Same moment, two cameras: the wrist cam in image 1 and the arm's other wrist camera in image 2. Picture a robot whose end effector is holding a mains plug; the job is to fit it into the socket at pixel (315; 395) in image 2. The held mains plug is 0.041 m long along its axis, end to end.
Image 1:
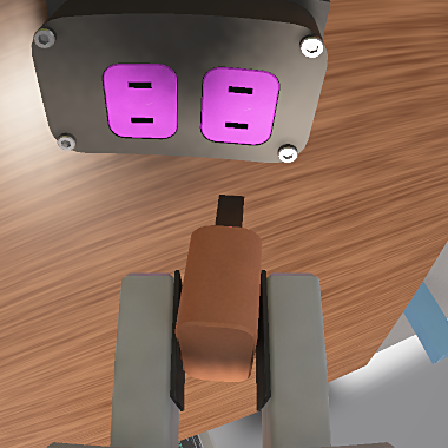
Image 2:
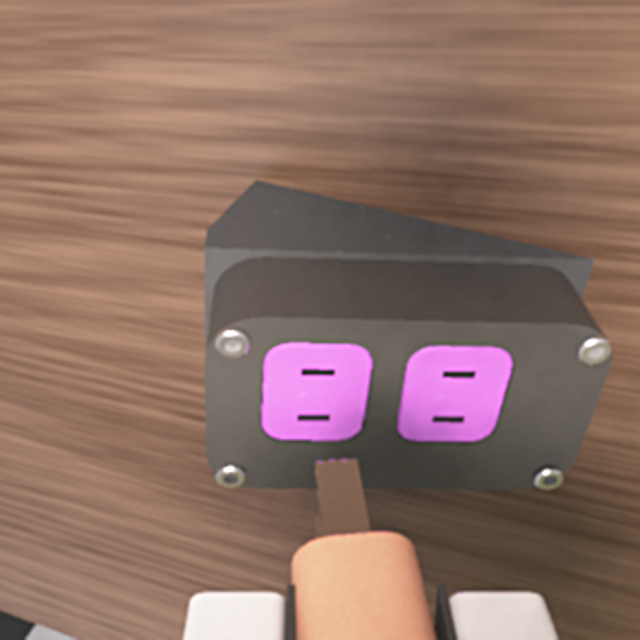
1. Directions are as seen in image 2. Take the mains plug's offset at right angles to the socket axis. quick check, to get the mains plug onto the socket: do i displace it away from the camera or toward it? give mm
away from the camera, 12.1 mm
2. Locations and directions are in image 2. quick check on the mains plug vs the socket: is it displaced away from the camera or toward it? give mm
toward the camera, 12.1 mm
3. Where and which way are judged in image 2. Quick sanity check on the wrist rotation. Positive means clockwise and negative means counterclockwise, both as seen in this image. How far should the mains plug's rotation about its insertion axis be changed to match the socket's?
3.7°
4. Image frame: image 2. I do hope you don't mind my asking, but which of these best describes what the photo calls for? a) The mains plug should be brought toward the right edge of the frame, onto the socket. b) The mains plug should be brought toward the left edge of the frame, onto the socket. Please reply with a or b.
b
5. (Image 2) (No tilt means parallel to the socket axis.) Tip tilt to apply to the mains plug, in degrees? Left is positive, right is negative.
-2.8°
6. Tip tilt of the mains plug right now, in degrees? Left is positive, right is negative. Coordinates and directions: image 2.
+2.8°
